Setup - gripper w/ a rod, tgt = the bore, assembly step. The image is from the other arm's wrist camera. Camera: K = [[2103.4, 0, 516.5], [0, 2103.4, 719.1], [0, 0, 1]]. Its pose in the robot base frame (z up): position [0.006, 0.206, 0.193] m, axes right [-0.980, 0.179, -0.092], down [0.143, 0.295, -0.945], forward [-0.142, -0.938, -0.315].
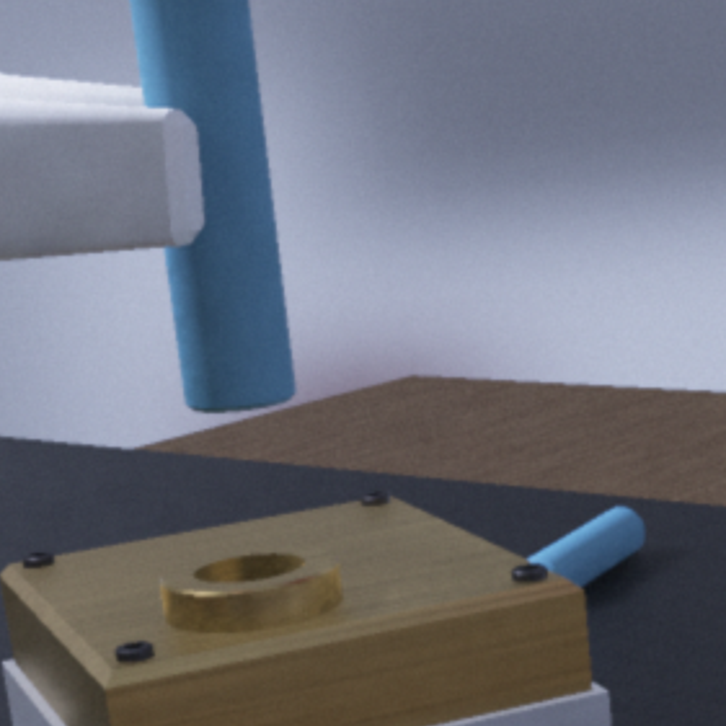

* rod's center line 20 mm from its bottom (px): (222, 252)
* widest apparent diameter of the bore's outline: 112 px
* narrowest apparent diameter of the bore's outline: 26 px
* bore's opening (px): (249, 567)
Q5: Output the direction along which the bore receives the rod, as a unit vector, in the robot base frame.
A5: [0.00, 0.00, -1.00]
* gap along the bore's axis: 21 mm
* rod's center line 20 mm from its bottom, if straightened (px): (221, 253)
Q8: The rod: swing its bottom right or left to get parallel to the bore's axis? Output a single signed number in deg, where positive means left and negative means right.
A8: 0
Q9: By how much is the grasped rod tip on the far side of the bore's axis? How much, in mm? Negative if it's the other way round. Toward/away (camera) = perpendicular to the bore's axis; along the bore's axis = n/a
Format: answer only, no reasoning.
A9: 5
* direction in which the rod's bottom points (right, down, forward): [0.09, 0.95, 0.30]
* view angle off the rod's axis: 82°
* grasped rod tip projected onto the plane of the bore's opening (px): (262, 558)
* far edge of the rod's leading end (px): (240, 396)
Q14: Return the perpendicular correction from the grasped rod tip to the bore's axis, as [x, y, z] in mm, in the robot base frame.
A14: [2.1, 4.7, 0.0]
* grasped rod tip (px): (241, 403)
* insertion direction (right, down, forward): [0.09, 0.94, 0.31]
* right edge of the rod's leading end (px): (290, 398)
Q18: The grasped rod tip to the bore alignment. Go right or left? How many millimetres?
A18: 2 mm left
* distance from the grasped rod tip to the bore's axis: 5 mm
